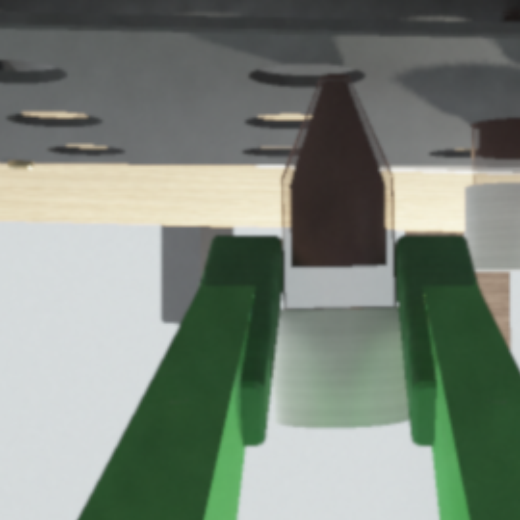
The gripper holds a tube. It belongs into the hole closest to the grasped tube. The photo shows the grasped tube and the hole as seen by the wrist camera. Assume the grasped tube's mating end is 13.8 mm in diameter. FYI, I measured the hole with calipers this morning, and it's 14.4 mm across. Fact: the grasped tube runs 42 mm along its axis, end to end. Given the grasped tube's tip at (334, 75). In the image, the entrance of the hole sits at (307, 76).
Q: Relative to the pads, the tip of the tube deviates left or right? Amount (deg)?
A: Left, 1°
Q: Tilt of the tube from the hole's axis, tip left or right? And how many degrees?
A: Left, 1°
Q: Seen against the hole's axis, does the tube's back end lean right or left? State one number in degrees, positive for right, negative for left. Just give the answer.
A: 1
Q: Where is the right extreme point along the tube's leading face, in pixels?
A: (349, 75)
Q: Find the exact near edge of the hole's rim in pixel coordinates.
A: (306, 64)
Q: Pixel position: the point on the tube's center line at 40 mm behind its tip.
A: (342, 405)
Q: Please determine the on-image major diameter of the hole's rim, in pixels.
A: 117 px
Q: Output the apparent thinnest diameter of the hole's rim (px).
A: 24 px
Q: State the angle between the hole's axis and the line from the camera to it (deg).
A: 79°
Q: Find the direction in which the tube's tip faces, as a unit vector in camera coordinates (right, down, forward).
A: [-0.02, -1.00, 0.02]
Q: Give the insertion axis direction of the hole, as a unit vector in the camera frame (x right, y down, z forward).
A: [-0.01, -1.00, 0.02]
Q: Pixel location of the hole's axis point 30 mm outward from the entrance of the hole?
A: (308, 321)
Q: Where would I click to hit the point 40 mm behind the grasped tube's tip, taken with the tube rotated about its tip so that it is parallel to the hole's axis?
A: (337, 405)
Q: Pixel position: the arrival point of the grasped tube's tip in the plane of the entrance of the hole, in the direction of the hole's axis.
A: (334, 74)
